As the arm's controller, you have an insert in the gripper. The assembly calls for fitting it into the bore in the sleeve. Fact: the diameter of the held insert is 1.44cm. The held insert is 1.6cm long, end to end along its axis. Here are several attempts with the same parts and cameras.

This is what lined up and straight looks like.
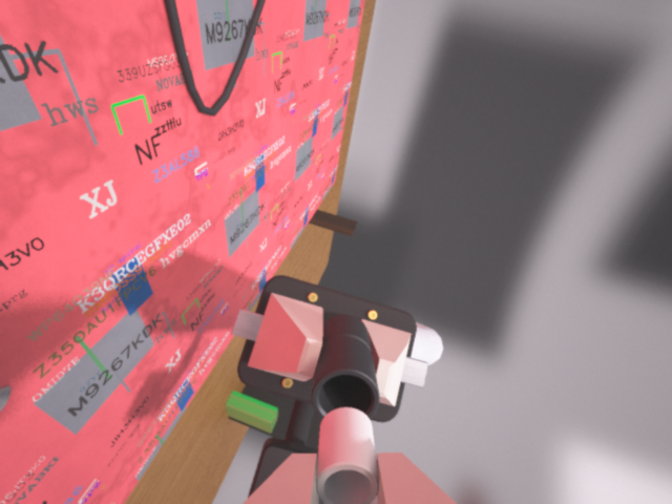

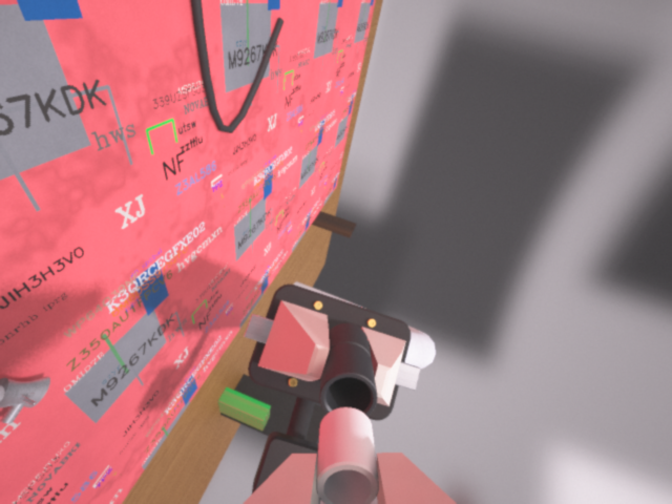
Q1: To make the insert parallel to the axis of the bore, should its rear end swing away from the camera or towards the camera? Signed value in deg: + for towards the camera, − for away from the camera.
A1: 0
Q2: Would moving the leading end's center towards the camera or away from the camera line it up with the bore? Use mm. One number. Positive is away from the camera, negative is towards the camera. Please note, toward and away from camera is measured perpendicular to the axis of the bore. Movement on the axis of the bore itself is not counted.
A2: 11.8
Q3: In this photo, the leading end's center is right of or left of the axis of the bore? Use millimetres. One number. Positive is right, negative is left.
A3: -1.2
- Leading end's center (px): (345,429)
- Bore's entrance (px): (348,398)
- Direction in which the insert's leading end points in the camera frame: [0.01, -0.25, 0.97]

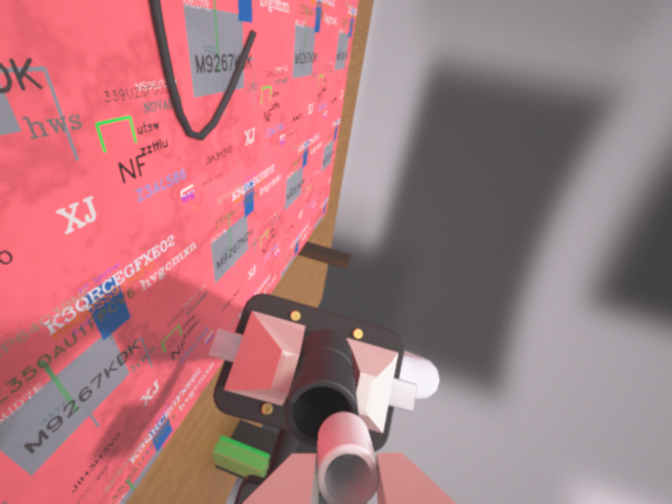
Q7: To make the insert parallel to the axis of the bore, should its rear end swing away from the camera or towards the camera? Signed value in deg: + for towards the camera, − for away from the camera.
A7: -12
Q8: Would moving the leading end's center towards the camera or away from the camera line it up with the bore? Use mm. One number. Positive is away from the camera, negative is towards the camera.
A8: -4.7
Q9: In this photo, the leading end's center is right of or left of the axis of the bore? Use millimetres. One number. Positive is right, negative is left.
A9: 6.3
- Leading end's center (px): (343,438)
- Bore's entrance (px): (321,415)
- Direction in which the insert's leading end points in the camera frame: [-0.04, 0.06, 1.00]

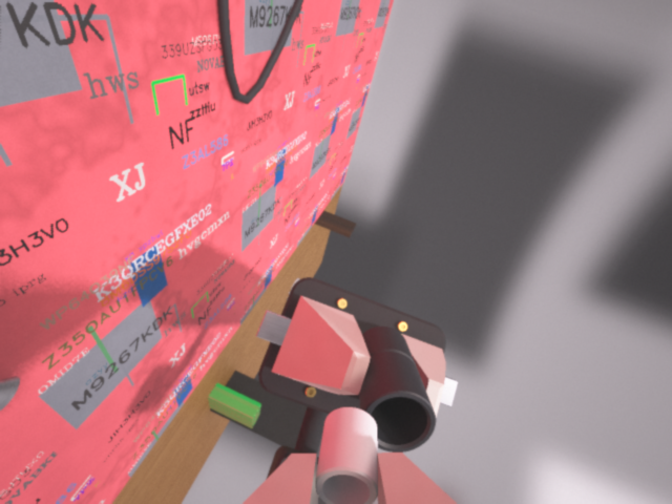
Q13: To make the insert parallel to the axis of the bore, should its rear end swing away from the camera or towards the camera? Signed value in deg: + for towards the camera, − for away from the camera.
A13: 5
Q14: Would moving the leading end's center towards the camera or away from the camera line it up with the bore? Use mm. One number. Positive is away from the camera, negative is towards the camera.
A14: 4.3
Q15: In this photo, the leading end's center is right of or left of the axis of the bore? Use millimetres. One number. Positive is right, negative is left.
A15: -13.7
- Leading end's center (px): (350,427)
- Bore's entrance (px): (398,423)
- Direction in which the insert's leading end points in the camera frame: [0.11, -0.34, 0.93]

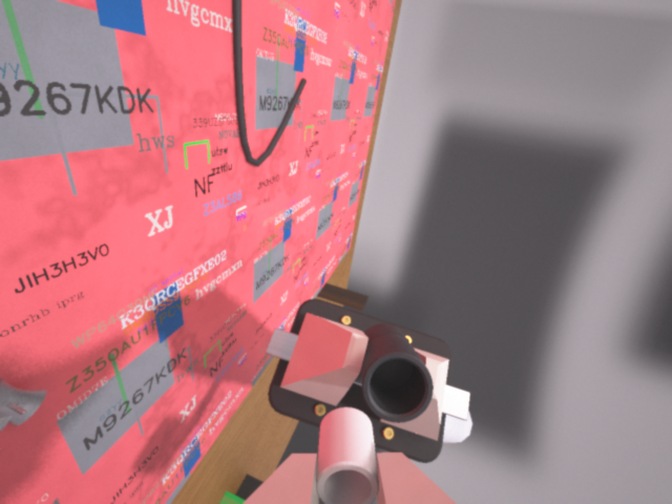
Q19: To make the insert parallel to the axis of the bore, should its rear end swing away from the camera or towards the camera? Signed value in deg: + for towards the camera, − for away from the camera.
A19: 15
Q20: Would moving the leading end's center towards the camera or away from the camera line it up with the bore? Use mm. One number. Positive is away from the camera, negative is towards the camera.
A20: -5.6
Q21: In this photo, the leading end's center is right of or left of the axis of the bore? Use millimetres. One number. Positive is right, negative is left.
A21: -16.7
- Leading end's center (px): (346,429)
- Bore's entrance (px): (397,387)
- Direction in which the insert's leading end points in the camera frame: [0.01, -0.25, 0.97]

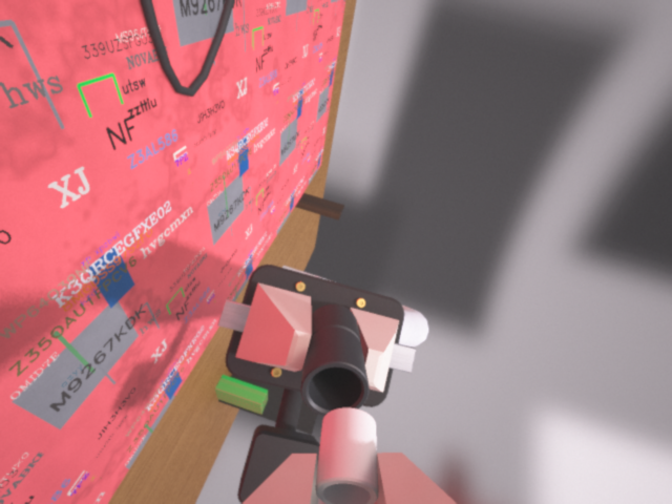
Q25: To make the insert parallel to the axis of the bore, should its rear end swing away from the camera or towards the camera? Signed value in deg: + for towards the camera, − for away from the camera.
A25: 11
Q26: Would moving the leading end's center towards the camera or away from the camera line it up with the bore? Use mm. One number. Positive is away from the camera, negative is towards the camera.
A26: 0.5
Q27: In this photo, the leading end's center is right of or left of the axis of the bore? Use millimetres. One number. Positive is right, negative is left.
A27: 3.4
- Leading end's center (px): (349,424)
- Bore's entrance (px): (335,391)
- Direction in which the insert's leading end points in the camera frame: [0.07, -0.48, 0.87]

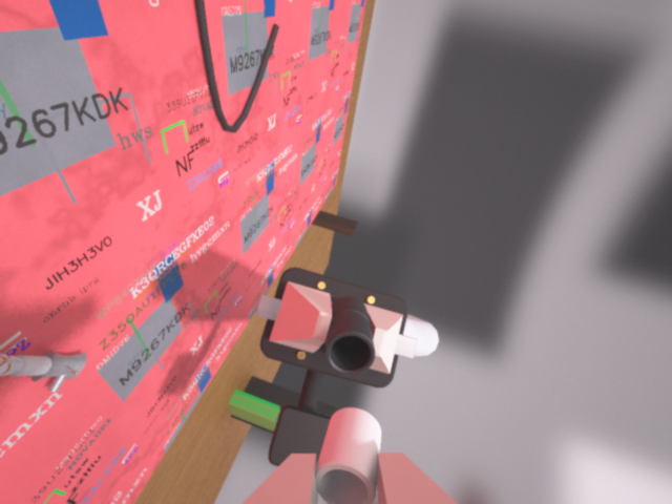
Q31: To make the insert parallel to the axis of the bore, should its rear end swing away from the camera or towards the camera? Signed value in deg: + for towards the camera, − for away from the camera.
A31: 0
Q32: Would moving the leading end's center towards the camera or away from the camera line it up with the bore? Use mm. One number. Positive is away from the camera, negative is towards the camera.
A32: 5.7
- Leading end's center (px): (354,429)
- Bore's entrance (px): (350,354)
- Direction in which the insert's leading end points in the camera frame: [0.21, -0.26, 0.94]

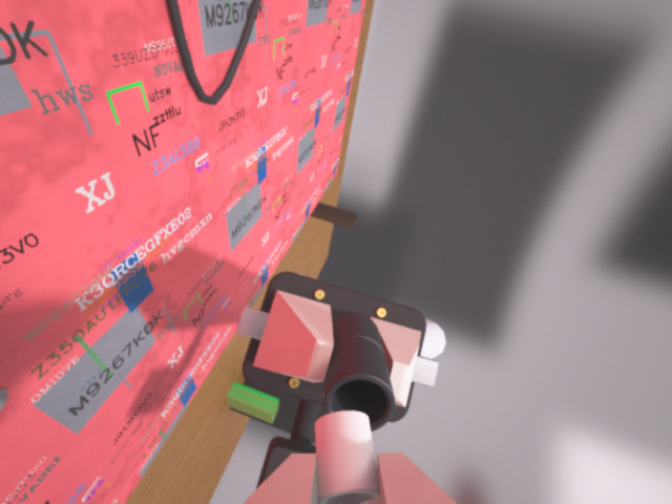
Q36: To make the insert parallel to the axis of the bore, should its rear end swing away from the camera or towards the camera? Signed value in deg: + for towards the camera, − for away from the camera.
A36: 25
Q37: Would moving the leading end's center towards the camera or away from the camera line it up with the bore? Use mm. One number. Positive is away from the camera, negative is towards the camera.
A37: 2.9
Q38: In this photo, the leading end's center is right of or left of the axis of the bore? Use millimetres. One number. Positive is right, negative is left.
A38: -5.1
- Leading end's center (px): (341,422)
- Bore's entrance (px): (359,405)
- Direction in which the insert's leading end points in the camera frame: [-0.09, -0.64, 0.76]
